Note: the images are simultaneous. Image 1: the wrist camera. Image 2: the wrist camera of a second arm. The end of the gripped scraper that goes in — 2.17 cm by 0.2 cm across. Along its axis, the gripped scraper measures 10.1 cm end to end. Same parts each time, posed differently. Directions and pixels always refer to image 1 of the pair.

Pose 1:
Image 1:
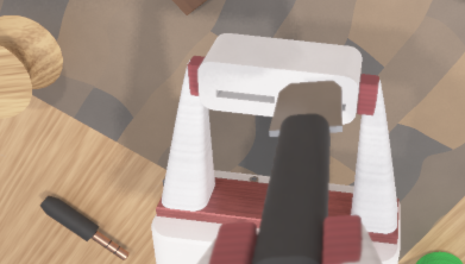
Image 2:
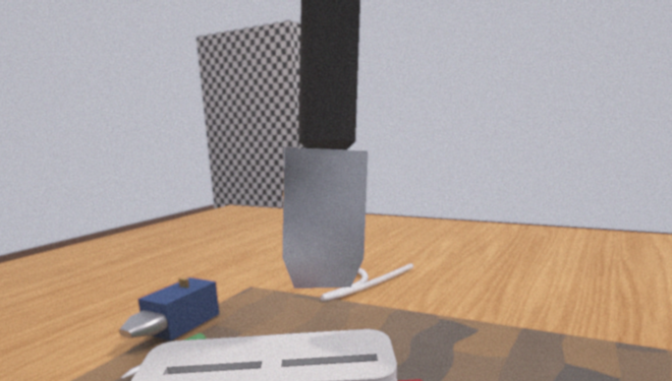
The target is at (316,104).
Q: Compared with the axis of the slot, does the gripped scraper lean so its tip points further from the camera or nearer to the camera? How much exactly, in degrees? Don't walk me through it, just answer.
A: further, 11 degrees
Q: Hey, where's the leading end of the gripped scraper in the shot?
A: (311,82)
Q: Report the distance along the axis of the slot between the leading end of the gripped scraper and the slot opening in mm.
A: 11.4 mm

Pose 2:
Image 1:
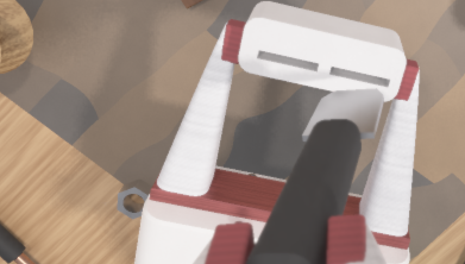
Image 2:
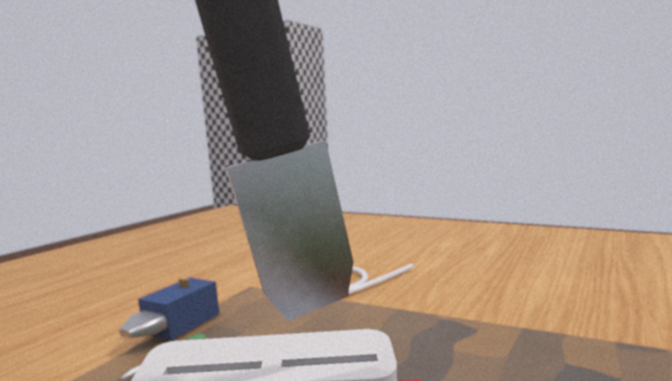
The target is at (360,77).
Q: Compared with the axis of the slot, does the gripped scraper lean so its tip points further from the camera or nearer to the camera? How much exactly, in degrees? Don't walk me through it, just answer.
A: further, 3 degrees
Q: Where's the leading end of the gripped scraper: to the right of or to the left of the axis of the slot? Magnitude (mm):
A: left, 1.9 mm
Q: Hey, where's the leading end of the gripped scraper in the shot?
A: (355,90)
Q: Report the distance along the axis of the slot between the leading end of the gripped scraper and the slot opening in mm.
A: 13.9 mm

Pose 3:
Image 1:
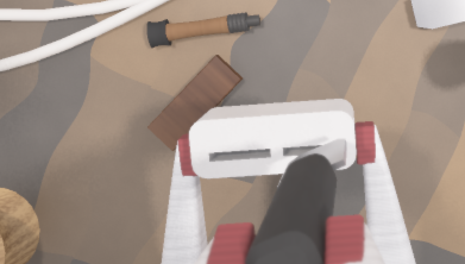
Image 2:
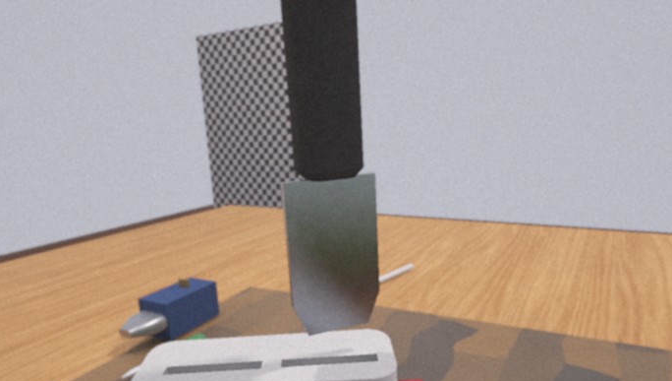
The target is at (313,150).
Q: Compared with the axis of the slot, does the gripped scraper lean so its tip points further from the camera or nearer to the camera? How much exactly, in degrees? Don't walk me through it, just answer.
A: further, 3 degrees
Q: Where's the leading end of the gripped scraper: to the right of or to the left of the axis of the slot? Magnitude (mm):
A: right, 1.8 mm
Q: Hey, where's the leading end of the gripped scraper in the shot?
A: (319,148)
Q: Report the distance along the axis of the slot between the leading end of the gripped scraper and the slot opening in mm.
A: 6.9 mm

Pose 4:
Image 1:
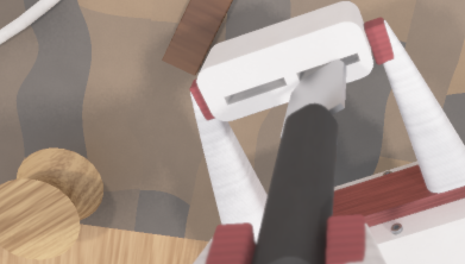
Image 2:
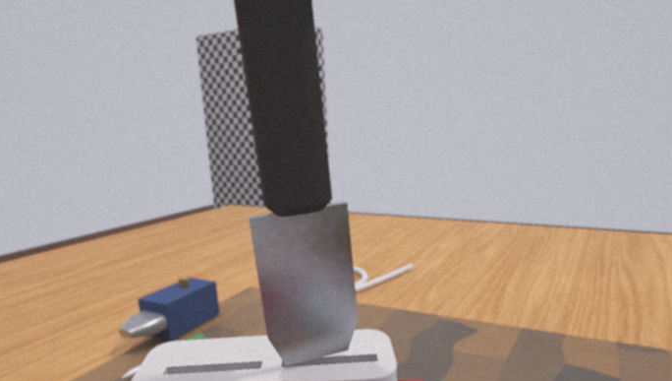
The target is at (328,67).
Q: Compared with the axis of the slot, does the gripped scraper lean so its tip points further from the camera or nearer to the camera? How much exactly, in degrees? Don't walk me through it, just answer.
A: 0 degrees
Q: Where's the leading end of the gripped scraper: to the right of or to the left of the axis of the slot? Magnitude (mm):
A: left, 2.9 mm
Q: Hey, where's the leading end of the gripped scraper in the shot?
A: (320,70)
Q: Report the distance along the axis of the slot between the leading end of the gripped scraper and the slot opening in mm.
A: 1.0 mm
